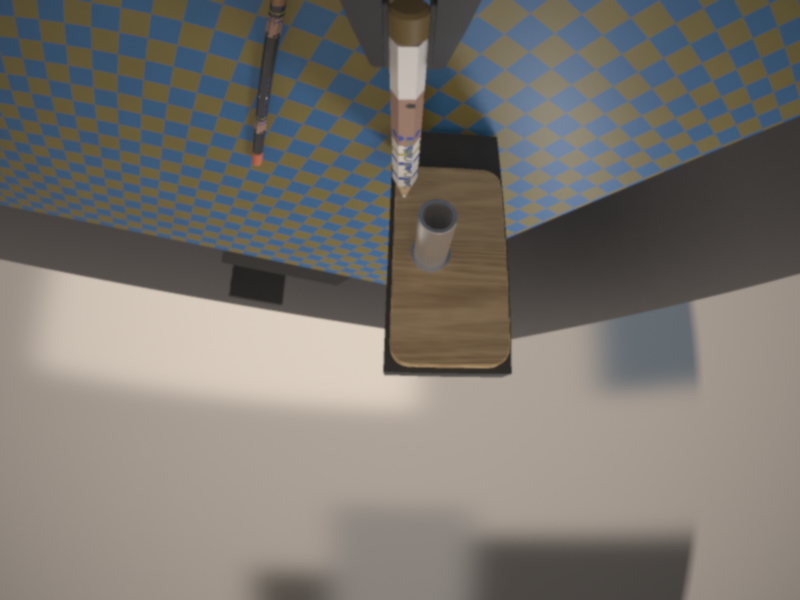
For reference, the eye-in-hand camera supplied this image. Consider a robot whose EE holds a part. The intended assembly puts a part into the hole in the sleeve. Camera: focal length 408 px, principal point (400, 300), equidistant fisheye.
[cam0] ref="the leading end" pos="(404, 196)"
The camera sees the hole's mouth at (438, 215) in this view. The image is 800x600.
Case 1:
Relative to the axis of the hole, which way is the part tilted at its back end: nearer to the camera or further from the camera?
nearer
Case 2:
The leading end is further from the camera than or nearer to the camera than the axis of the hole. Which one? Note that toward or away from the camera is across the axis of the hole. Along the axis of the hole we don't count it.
further
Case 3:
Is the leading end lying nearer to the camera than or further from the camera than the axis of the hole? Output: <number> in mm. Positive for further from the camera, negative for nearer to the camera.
6.3
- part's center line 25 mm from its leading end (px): (405, 165)
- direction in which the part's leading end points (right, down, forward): [0.00, 0.22, 0.98]
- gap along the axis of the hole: 1.8 mm
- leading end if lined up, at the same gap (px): (438, 213)
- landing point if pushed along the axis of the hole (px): (404, 198)
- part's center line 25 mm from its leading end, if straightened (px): (405, 162)
